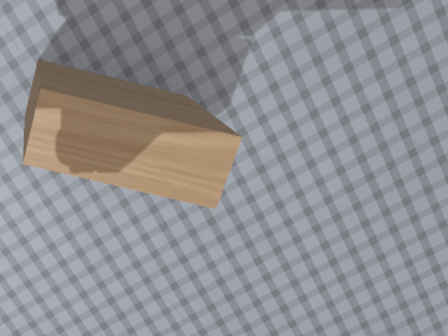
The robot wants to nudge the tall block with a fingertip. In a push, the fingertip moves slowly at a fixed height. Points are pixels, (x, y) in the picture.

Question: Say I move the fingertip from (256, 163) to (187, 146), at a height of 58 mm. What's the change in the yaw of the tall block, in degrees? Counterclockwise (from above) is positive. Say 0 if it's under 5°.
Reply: 0
